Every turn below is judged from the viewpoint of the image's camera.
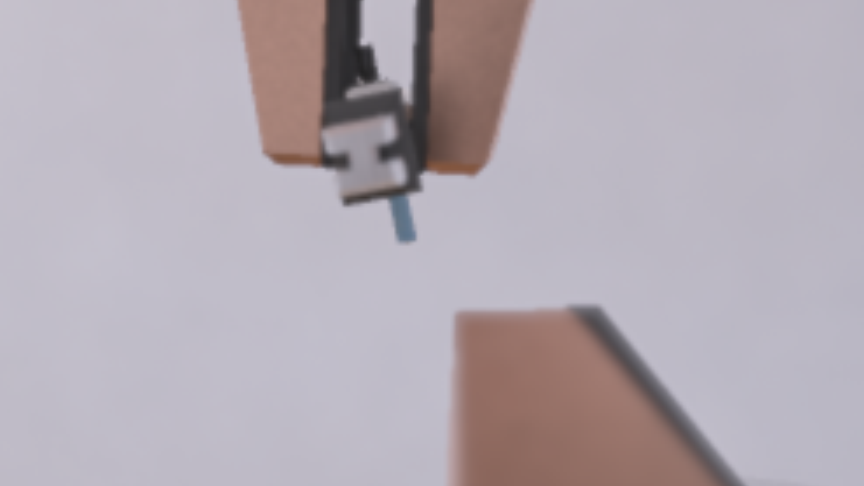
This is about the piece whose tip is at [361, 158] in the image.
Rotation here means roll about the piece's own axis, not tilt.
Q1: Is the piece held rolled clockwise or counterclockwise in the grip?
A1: Counterclockwise
